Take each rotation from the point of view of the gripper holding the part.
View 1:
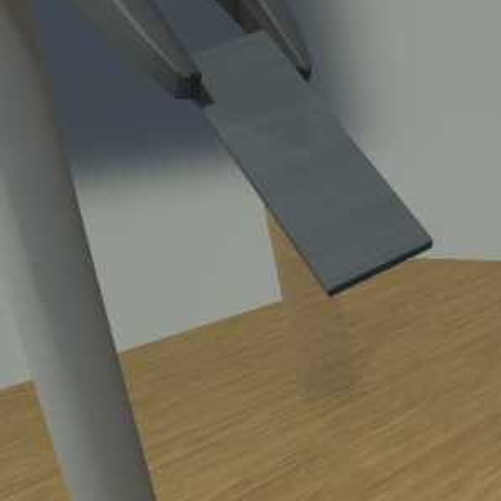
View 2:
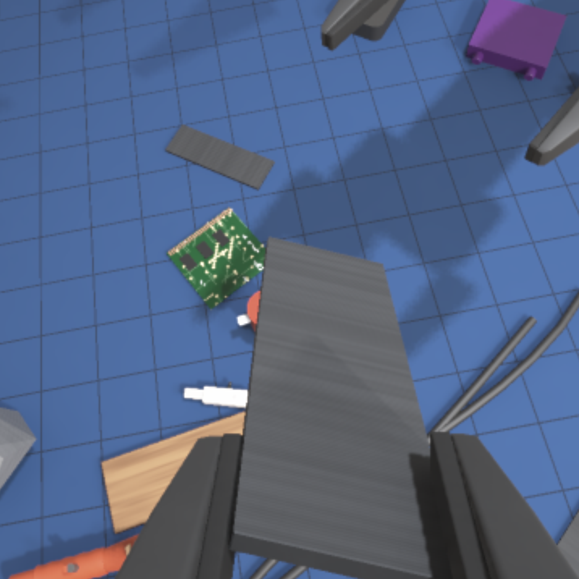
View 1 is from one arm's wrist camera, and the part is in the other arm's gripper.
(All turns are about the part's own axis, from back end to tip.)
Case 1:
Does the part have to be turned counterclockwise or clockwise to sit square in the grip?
Counterclockwise

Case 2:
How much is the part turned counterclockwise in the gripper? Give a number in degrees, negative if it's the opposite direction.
-17
